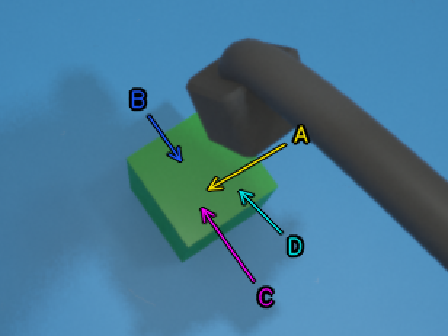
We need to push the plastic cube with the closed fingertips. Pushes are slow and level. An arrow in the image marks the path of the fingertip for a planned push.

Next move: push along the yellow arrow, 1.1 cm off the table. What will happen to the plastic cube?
It slides along with almost no turn.
